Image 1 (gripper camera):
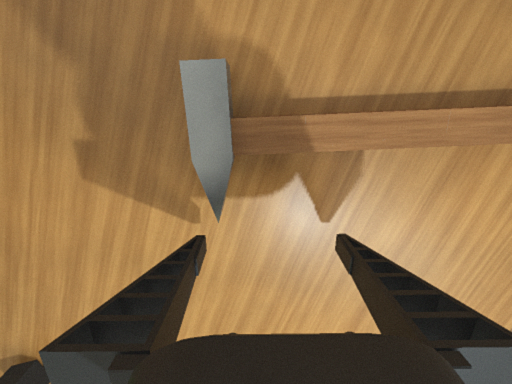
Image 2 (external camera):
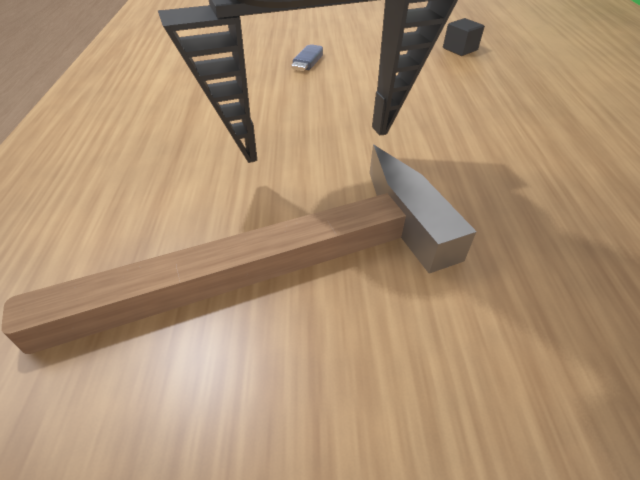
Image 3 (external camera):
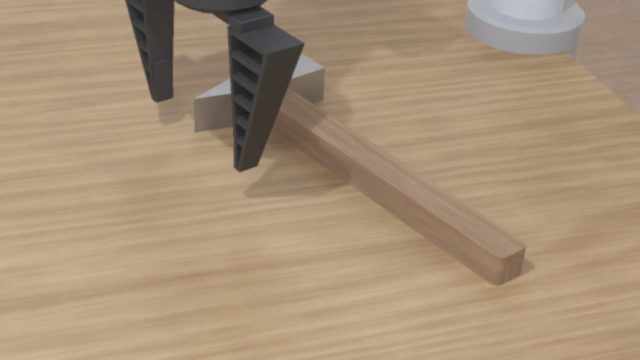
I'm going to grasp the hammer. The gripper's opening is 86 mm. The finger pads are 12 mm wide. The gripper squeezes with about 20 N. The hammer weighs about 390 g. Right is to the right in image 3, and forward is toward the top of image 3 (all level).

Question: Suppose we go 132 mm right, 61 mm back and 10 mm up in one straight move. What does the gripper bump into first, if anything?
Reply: Nothing
